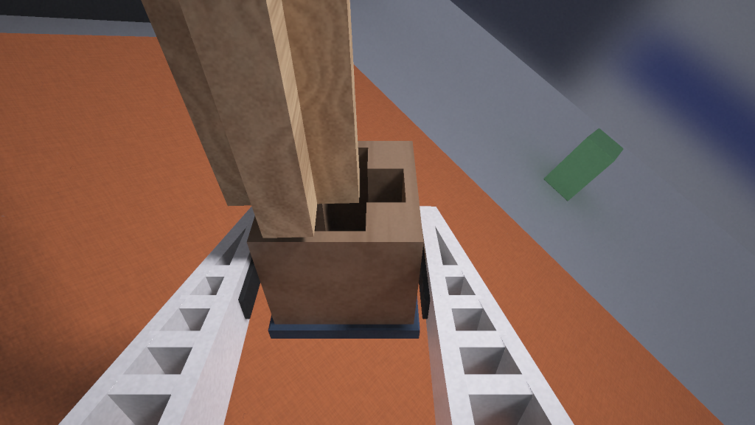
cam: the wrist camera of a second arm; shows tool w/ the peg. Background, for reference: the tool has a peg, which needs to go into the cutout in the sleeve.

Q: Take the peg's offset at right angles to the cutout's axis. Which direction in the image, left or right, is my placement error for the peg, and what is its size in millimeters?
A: Left, 9.6 mm

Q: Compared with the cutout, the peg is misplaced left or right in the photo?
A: Left

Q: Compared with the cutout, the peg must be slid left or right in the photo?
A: Right

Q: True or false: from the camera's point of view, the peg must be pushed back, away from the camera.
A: True

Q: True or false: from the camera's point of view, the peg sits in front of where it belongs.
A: True

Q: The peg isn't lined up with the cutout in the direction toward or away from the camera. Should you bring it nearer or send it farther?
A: Farther

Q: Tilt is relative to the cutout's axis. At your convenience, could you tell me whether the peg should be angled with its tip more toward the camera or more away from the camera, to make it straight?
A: Toward

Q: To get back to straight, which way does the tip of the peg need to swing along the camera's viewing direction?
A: Toward the camera

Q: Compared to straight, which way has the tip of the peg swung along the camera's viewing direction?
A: Away from the camera
